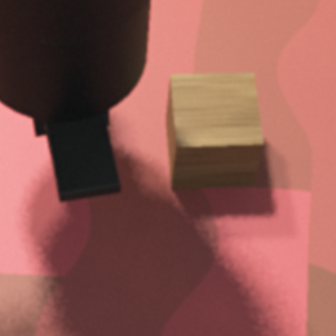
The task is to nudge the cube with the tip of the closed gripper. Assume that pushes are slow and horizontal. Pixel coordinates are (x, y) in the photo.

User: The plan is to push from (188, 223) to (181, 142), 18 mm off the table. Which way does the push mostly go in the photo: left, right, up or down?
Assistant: up

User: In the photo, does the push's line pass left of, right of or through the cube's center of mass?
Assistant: Left of it

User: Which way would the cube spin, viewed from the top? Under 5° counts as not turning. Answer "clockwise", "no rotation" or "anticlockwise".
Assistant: clockwise
